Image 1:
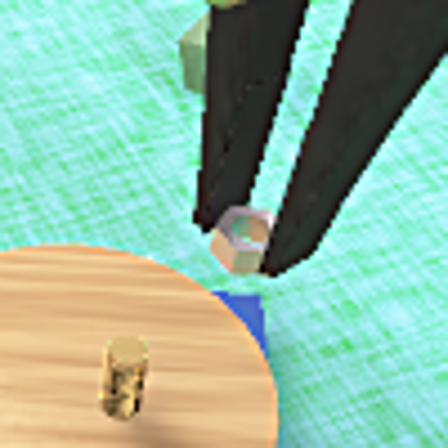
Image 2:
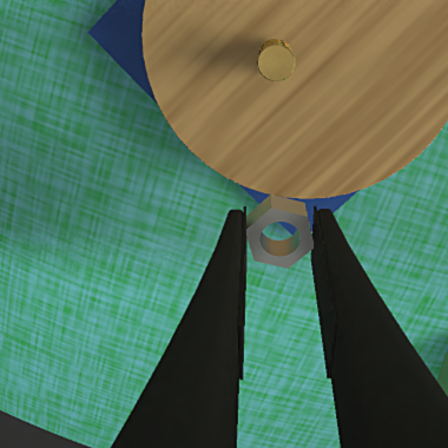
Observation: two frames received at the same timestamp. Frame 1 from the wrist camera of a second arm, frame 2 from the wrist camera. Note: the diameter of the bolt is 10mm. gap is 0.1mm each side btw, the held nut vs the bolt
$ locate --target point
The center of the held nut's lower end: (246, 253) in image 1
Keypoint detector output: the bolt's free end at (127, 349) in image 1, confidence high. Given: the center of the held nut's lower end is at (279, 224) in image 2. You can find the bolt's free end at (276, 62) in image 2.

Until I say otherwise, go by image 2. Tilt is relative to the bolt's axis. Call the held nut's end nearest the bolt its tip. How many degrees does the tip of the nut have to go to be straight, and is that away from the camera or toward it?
3°, away from the camera
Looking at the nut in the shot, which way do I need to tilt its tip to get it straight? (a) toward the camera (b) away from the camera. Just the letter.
b
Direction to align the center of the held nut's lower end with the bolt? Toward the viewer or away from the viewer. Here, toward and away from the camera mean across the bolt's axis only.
toward
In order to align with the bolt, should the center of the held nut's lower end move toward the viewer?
yes
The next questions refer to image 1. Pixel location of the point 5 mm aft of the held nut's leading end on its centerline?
(250, 239)
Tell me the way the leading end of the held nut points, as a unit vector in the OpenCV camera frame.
[-0.02, 0.71, 0.70]
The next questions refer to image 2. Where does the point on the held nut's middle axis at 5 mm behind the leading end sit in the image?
(279, 232)
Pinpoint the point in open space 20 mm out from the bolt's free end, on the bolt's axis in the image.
(277, 73)
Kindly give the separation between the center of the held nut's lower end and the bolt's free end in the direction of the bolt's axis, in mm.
2.1
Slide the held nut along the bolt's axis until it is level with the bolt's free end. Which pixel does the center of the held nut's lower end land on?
(278, 220)
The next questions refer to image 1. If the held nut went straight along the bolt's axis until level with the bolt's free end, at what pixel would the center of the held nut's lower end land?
(245, 259)
